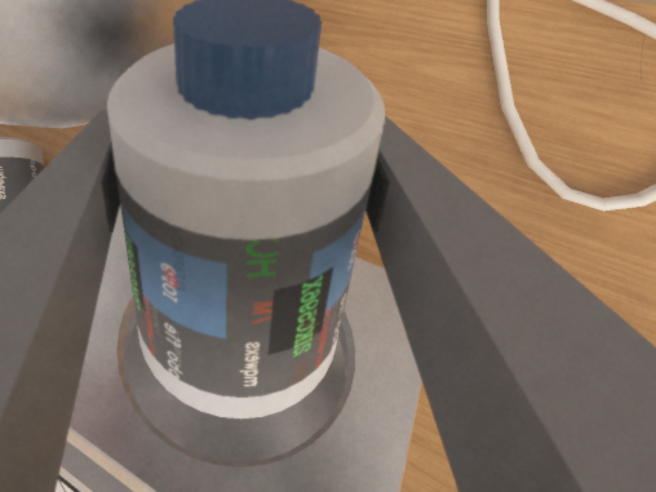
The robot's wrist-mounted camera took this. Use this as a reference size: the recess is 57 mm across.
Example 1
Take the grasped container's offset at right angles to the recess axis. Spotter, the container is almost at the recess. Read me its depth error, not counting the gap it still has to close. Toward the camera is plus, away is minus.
+2.4 mm
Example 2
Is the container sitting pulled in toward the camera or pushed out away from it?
Pulled in toward the camera, 2.4 mm.
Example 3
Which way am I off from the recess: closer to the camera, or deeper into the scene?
Closer to the camera.
